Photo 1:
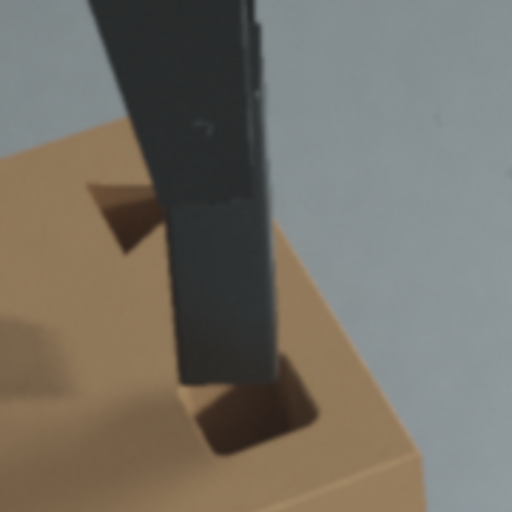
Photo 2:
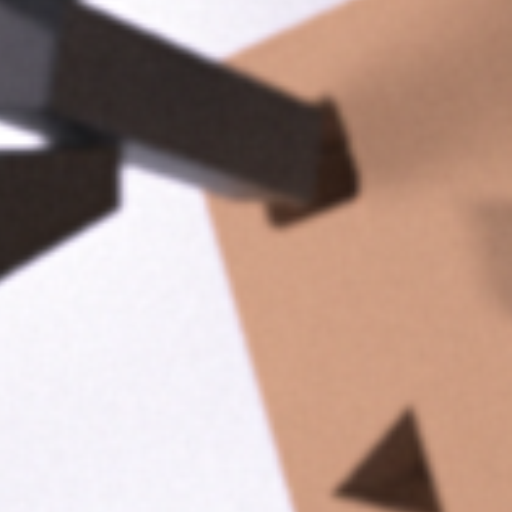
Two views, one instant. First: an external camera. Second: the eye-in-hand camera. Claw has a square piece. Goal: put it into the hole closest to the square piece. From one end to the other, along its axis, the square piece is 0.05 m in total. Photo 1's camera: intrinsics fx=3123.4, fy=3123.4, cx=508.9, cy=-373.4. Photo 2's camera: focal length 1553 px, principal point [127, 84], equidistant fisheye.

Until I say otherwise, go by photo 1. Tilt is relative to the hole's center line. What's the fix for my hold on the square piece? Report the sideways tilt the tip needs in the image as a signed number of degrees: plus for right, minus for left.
2°
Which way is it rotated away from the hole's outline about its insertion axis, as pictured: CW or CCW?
CW
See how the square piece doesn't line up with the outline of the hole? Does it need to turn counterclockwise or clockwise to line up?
counterclockwise
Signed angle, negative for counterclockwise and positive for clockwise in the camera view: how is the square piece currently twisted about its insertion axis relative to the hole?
22°
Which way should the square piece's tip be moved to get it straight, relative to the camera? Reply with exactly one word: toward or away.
toward
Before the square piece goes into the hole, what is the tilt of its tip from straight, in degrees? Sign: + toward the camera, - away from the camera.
-8°
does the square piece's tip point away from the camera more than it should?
yes
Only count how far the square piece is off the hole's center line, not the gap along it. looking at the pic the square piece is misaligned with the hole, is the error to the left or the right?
to the left
